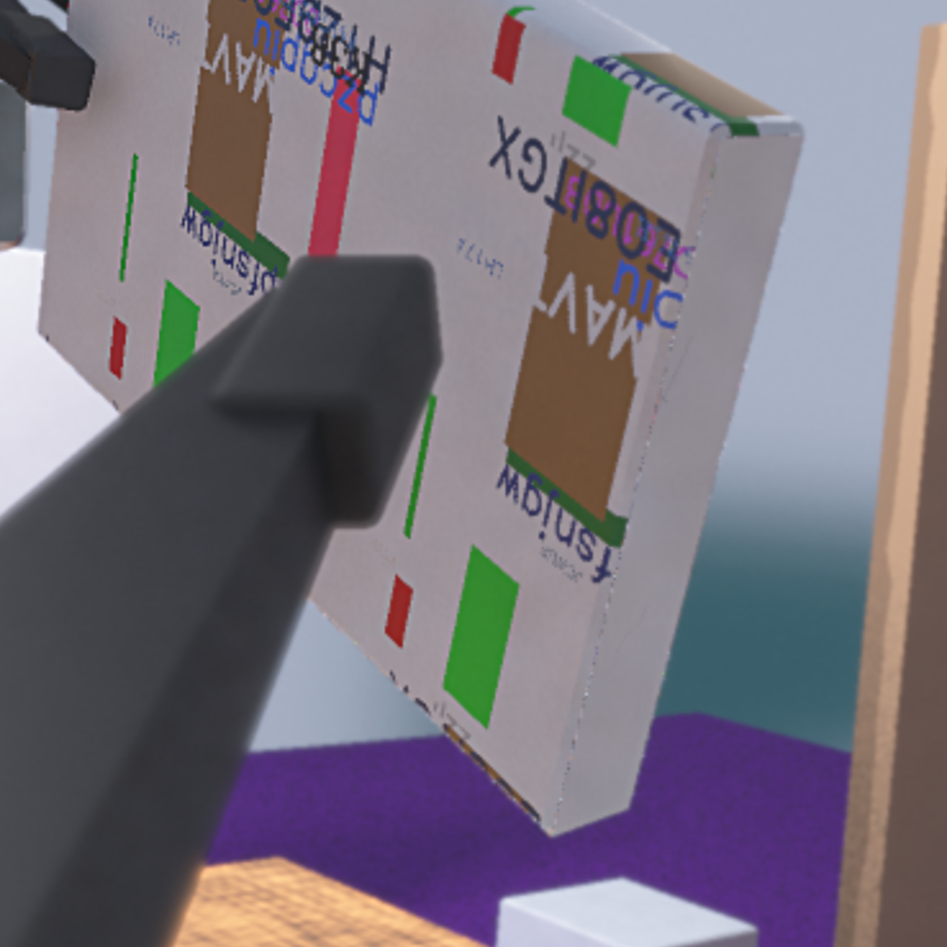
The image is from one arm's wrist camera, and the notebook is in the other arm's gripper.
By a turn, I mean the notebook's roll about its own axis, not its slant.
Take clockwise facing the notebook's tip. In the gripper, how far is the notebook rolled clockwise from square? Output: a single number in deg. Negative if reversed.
-7
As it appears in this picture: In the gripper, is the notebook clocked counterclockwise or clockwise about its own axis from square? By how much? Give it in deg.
7° counterclockwise
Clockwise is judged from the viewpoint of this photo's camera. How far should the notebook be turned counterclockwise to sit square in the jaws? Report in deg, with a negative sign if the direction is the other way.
-7
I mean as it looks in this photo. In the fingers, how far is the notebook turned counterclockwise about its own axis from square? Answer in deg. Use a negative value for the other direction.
7
